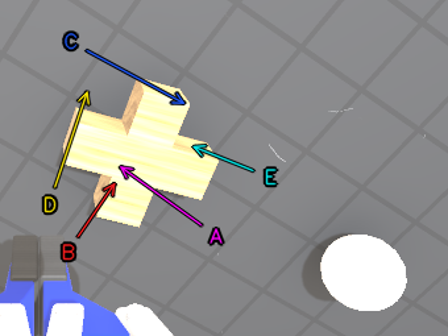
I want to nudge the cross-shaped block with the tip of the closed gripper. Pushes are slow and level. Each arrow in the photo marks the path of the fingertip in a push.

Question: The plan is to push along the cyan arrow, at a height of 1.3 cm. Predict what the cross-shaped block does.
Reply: It slides, and turns counterclockwise by about 10° (seen from above).
